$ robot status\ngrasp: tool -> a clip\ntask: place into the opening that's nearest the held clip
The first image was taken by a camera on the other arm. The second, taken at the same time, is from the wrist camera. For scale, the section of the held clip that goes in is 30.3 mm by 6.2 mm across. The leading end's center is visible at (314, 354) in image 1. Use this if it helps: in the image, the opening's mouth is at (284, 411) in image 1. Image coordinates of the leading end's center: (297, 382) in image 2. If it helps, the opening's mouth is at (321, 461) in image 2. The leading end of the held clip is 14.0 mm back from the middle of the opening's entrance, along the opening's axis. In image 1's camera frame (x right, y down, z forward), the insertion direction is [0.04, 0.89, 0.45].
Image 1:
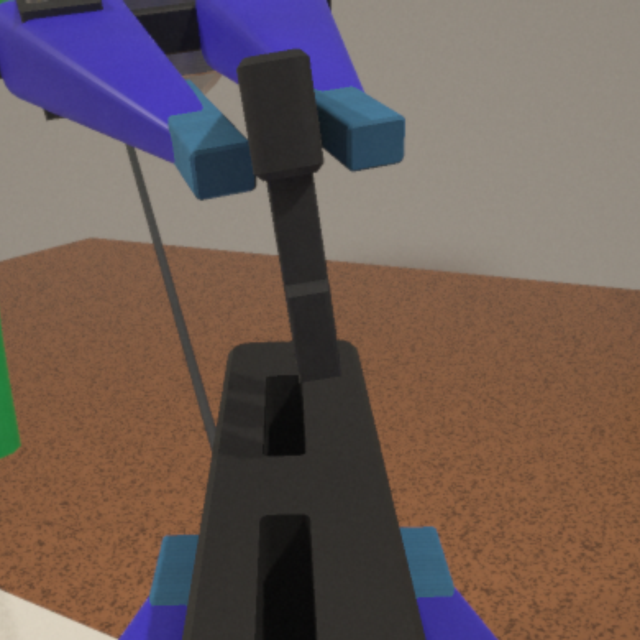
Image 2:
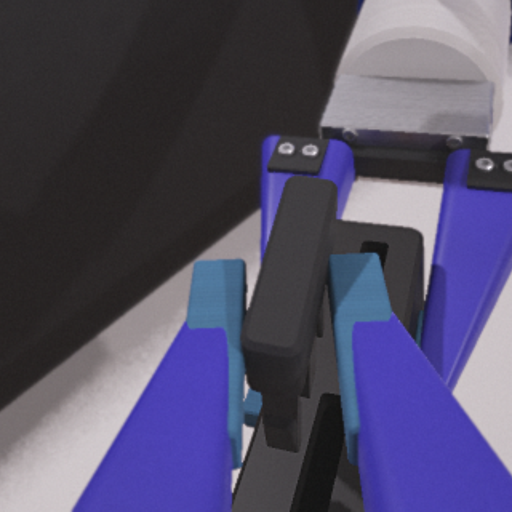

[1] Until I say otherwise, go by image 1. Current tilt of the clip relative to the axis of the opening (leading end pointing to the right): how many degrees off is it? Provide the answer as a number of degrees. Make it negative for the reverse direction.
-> +7
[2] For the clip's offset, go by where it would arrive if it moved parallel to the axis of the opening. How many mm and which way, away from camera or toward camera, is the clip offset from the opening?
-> 7.5 mm toward the camera.
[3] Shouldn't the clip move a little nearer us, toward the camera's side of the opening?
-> No
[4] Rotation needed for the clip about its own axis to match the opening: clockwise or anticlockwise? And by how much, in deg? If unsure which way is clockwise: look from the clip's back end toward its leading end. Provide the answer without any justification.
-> Clockwise, 2°
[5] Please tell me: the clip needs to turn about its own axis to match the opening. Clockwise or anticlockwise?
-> Clockwise
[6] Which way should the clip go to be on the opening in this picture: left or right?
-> left
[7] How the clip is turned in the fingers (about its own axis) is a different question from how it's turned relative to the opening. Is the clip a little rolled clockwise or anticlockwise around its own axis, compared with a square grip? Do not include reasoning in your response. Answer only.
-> Clockwise
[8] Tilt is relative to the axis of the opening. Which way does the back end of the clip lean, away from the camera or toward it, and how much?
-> Away from the camera, 7 degrees.
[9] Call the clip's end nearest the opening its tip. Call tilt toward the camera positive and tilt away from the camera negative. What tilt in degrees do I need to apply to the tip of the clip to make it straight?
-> -7°
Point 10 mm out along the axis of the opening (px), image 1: (282, 359)
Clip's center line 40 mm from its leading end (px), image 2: (293, 263)
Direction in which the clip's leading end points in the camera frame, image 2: [0.05, 0.70, 0.71]
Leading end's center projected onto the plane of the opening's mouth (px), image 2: (304, 422)
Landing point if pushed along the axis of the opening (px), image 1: (316, 430)
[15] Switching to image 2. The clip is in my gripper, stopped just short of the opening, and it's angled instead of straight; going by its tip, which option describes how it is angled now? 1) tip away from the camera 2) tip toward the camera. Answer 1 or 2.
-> 1
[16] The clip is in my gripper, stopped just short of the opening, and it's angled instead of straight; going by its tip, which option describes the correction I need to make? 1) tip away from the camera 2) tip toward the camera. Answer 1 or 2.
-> 2
